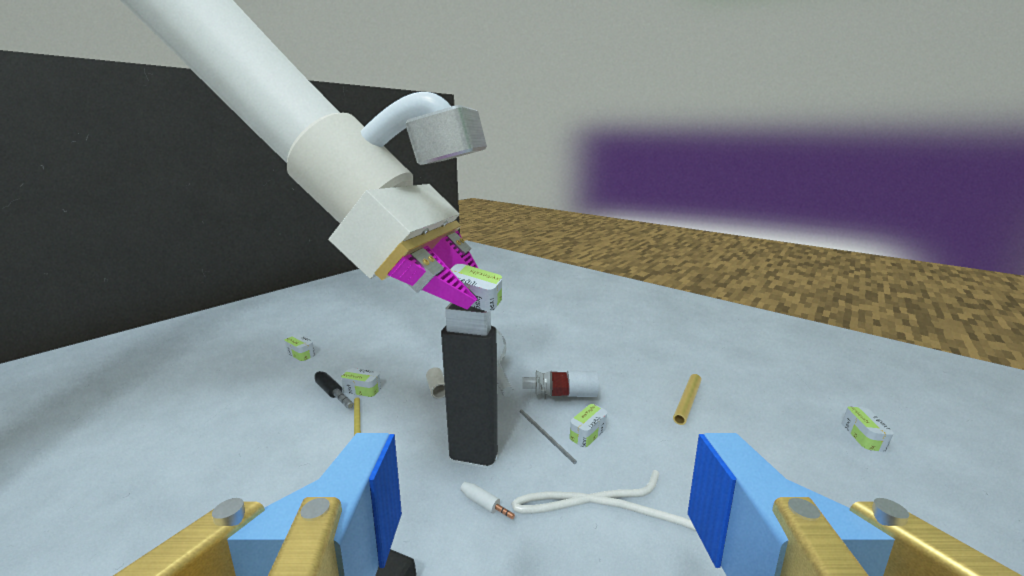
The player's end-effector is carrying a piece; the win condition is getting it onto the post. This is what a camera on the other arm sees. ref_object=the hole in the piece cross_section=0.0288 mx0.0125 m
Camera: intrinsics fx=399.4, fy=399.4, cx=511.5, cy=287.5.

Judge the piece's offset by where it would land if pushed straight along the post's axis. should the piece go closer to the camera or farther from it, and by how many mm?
farther from the camera, 4.3 mm
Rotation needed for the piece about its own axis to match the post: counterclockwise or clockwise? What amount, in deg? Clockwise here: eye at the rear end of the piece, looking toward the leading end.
12 degrees counterclockwise
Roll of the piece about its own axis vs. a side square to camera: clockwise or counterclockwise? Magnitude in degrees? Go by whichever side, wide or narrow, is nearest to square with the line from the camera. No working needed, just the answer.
30 degrees clockwise
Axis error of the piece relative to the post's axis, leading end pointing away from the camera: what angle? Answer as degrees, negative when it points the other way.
15
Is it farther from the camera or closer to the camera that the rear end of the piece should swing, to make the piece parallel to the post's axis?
Farther
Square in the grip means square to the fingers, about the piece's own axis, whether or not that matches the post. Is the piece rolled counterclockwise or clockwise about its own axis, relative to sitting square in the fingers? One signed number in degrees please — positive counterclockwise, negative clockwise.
-14
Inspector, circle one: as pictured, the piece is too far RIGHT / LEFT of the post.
Right
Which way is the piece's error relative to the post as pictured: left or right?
Right
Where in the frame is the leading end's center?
(474, 297)
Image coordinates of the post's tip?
(468, 307)
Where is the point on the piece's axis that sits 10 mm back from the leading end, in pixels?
(474, 285)
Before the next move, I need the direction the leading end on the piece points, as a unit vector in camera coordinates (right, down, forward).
[-0.03, 0.80, 0.60]
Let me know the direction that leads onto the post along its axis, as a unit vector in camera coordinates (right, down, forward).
[-0.01, 0.93, 0.36]
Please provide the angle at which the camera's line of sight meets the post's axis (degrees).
66
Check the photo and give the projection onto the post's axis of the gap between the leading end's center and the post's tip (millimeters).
8.4
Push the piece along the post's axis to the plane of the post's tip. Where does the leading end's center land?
(475, 309)
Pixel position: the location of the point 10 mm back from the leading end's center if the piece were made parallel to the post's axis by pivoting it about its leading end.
(474, 283)
